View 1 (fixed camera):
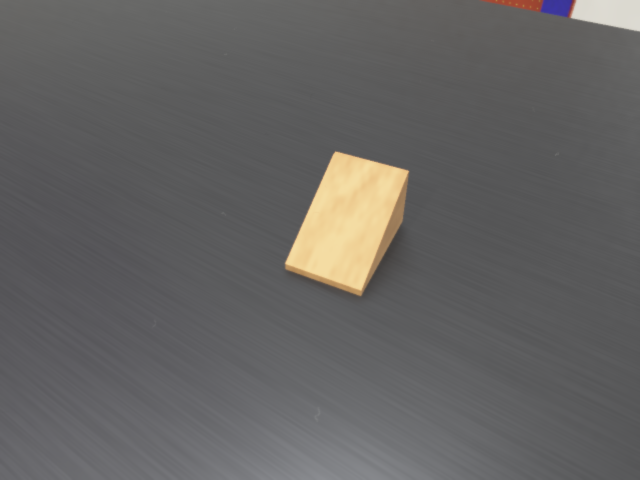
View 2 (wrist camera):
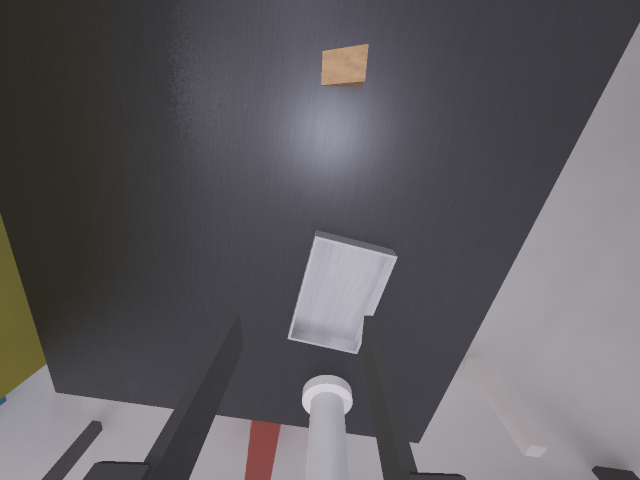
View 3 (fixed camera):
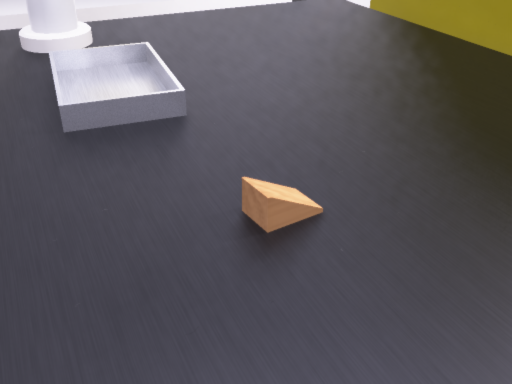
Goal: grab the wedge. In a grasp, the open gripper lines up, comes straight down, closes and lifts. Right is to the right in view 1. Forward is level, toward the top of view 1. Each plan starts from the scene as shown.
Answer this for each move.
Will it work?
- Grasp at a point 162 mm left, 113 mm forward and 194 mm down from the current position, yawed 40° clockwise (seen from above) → No
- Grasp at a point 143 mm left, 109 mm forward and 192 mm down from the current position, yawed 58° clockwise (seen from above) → No
